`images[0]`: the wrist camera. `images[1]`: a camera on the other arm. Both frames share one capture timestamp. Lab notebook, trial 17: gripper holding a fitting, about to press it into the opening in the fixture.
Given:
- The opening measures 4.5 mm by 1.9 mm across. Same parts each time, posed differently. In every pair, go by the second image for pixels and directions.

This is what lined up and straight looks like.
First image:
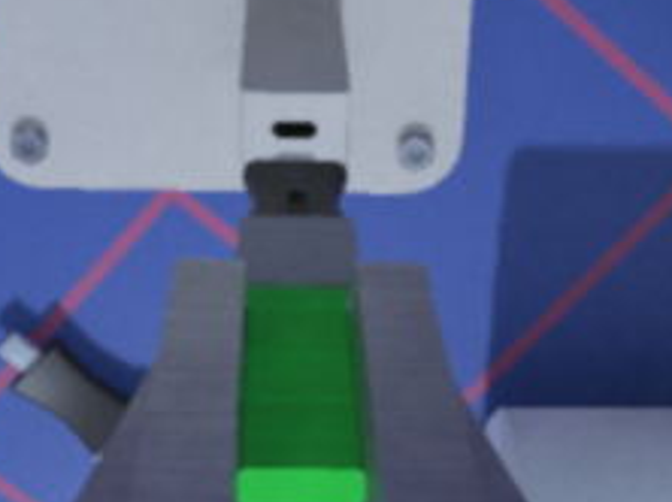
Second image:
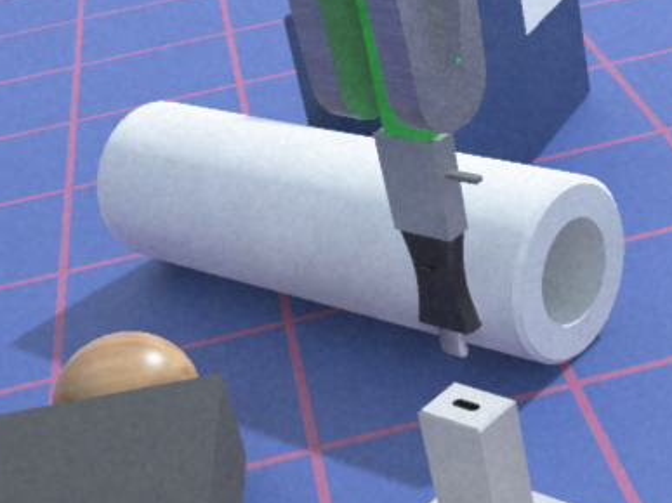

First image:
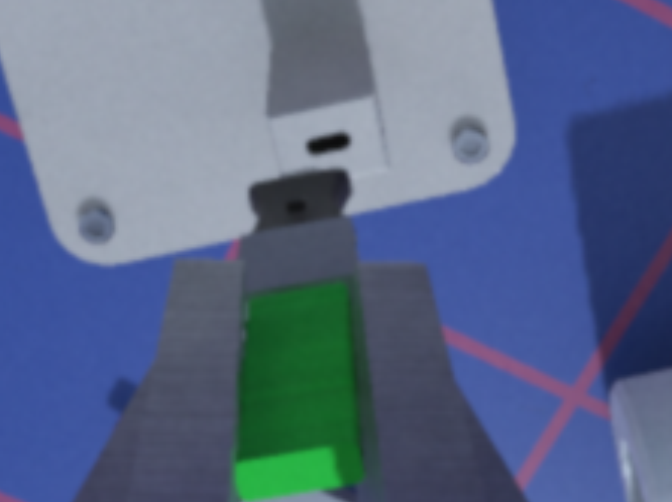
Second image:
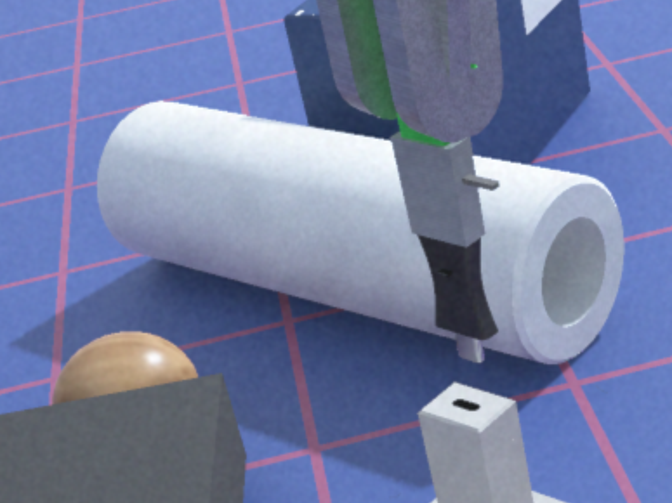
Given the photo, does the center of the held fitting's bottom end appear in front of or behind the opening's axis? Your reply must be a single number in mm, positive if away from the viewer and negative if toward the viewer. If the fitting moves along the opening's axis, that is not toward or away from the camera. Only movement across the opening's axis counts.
-2.0

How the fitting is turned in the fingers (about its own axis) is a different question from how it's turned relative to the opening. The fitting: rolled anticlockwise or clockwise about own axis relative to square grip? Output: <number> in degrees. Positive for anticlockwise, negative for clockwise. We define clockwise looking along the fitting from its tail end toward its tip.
12

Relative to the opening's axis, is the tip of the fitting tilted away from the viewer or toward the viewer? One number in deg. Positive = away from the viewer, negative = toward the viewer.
0

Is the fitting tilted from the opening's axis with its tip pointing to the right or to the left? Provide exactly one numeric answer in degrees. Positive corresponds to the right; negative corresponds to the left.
0

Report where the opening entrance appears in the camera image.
(466, 405)

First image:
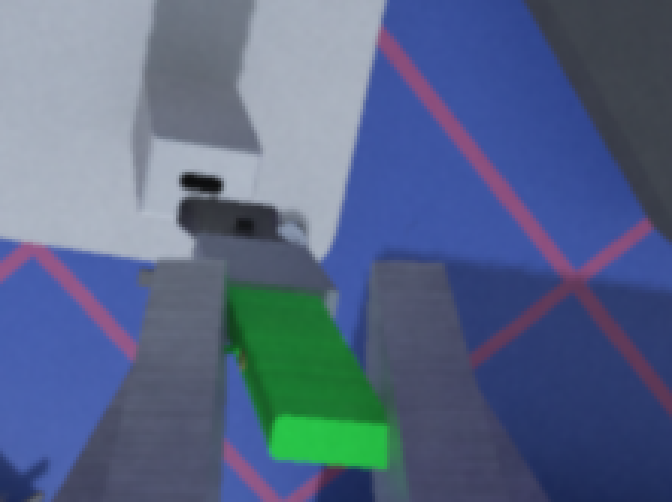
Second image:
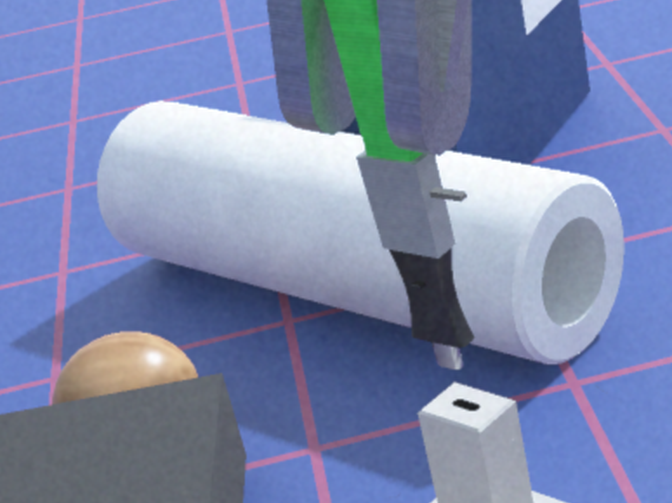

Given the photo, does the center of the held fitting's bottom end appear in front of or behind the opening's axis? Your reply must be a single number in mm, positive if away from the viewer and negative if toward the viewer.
1.2

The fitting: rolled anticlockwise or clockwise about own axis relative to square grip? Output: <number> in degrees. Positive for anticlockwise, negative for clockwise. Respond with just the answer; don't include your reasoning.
-8

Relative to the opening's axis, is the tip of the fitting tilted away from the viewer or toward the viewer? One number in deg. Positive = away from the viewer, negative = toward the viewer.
0

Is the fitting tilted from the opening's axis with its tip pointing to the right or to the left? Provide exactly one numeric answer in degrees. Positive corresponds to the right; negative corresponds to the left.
3

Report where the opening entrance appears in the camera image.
(466, 405)

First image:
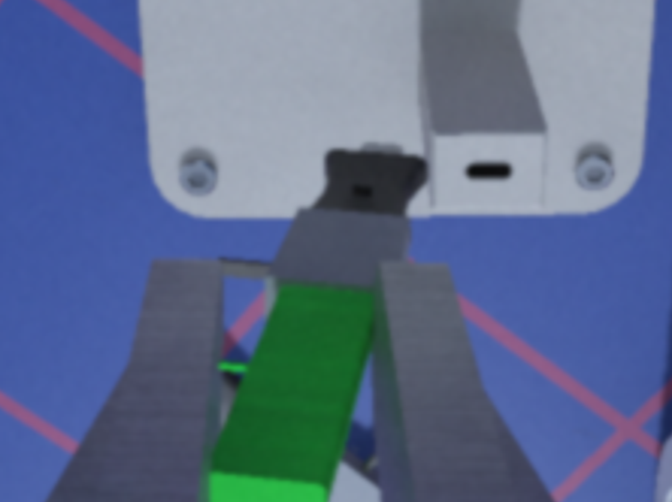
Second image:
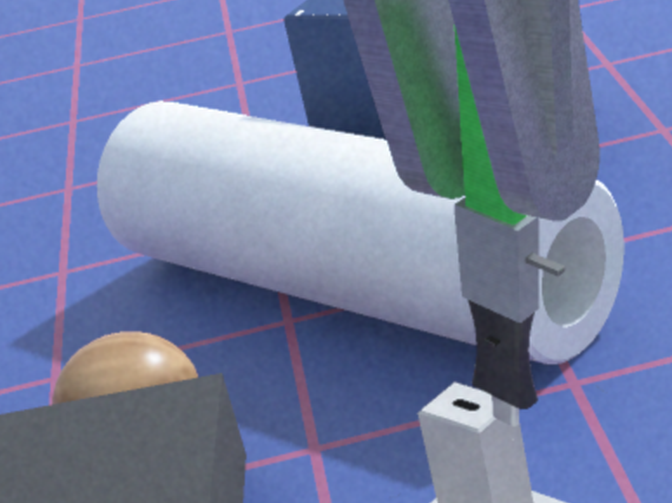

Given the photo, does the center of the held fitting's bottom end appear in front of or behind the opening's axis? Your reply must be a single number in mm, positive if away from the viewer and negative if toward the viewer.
-9.6

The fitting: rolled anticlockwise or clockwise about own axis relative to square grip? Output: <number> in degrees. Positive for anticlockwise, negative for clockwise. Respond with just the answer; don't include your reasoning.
0

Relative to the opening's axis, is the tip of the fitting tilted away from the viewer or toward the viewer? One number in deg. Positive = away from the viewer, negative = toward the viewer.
6

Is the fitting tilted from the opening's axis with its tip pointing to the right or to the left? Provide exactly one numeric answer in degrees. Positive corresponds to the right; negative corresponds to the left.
-6

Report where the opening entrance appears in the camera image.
(466, 405)
